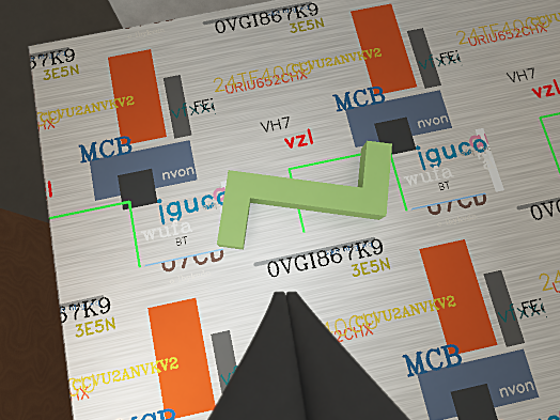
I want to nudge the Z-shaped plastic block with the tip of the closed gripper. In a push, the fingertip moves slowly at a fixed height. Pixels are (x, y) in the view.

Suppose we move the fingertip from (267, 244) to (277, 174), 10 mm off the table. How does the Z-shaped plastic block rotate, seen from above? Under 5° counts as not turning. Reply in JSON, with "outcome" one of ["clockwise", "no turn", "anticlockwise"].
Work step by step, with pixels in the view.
In the view, it goes mostly up.
The center of mass is at (305, 195).
The push's line passes left of the center of mass.
Pushing up, left of the center of mass, turns it clockwise.
Answer: {"outcome": "clockwise"}
